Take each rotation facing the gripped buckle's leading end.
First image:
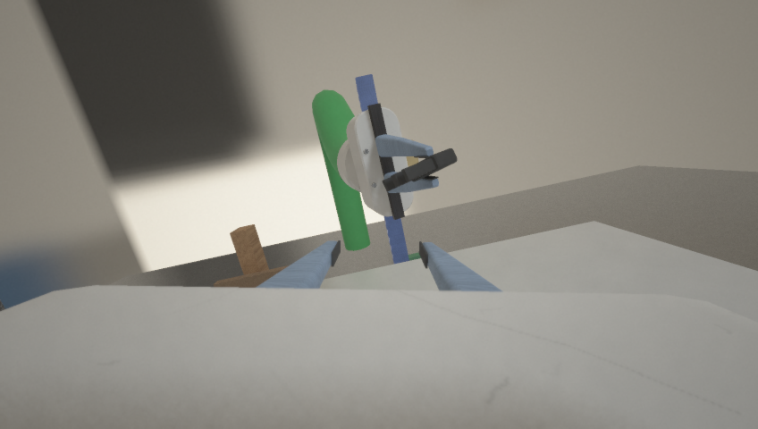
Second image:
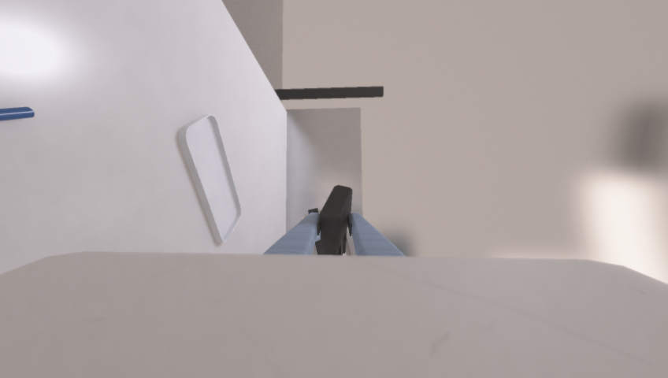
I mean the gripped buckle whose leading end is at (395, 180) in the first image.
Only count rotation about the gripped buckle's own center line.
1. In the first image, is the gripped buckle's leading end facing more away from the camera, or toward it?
Toward
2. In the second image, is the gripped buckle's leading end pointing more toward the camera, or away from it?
Away
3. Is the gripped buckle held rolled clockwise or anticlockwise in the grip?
Anticlockwise
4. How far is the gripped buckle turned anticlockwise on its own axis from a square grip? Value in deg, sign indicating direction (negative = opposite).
17
